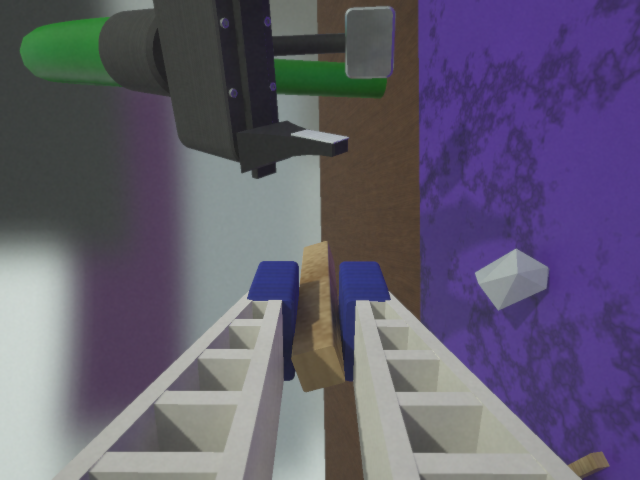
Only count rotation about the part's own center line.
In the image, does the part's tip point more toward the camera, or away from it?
away

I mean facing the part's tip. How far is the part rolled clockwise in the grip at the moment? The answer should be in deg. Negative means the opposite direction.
17

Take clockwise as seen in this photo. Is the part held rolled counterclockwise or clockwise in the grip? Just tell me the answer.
counterclockwise
